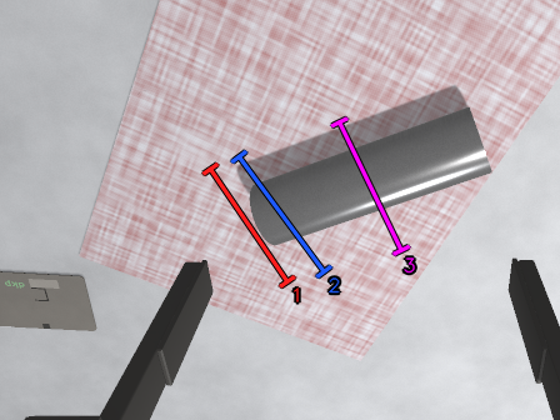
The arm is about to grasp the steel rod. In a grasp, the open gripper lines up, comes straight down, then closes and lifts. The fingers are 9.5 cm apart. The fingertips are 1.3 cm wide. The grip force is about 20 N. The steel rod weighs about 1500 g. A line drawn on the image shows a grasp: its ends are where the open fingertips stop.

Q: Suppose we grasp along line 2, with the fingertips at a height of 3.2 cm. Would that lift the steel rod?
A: No.
